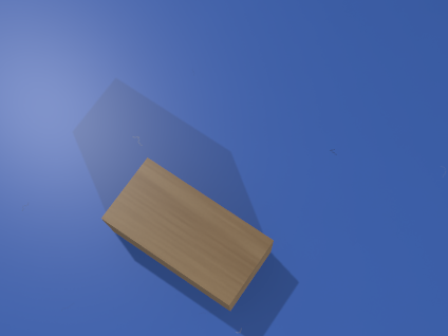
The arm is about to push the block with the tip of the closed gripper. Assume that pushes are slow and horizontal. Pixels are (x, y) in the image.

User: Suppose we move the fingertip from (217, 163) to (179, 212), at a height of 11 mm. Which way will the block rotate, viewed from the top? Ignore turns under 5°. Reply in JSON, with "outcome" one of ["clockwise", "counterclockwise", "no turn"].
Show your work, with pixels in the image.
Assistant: In the image, it goes mostly down.
The center of mass is at (189, 235).
The push's line passes left of the center of mass.
Pushing down, left of the center of mass, turns it counterclockwise.
Answer: {"outcome": "counterclockwise"}
